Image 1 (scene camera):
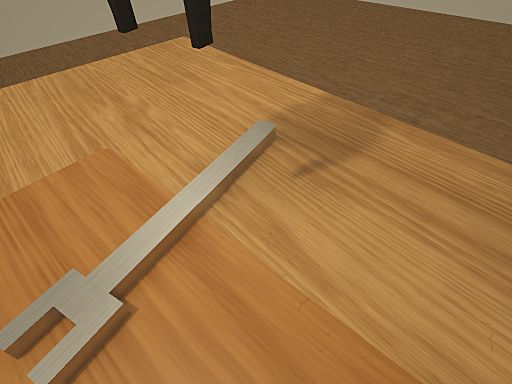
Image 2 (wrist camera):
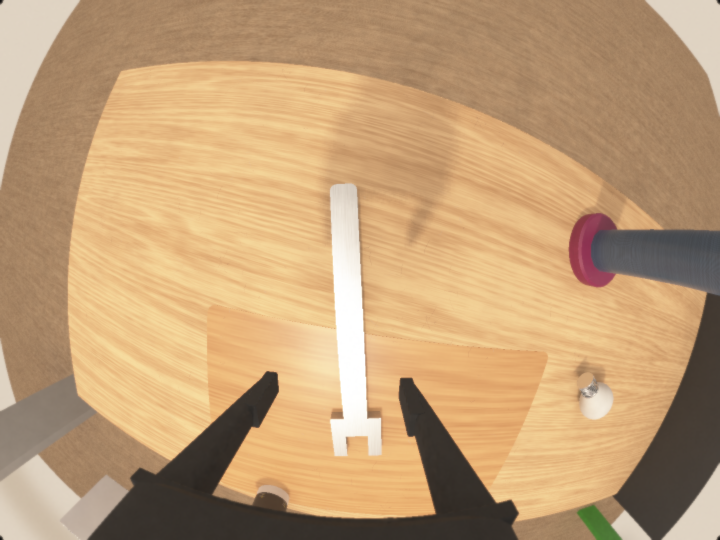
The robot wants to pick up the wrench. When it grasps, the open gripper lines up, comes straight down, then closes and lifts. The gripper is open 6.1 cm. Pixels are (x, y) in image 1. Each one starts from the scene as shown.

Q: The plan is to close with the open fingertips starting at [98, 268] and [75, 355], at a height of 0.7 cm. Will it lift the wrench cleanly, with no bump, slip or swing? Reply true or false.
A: false

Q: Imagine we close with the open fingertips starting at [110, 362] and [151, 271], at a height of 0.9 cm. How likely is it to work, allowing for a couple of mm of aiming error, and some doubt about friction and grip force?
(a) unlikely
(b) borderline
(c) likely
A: a

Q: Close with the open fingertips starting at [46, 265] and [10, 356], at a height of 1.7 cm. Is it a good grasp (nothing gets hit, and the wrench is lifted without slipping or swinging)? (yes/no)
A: no
